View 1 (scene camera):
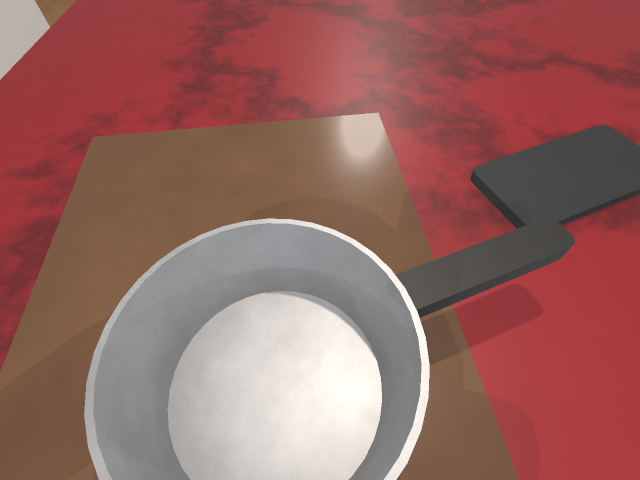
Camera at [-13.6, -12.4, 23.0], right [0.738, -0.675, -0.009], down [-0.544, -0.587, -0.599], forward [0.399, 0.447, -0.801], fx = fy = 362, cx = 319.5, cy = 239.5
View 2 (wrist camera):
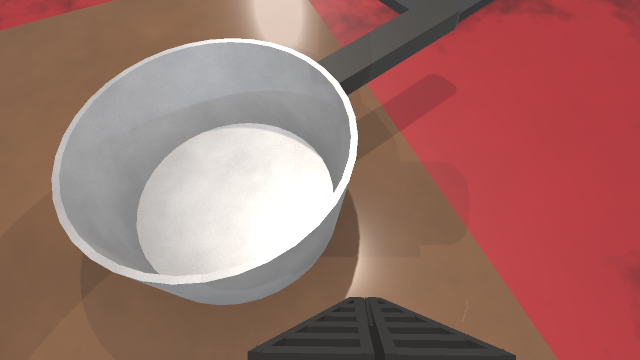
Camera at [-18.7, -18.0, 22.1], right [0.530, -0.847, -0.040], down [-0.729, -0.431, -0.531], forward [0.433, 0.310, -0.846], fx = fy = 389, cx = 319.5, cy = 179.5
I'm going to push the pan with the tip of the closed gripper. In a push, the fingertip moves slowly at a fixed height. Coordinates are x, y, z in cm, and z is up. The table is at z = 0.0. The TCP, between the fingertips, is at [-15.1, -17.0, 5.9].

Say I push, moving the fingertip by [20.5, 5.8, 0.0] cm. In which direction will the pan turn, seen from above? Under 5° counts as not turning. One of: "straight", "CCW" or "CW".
CCW

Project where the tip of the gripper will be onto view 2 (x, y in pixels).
[433, 4]

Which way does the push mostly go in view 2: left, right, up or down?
up

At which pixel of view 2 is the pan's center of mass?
[236, 175]

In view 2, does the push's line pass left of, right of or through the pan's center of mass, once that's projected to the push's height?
Right of it
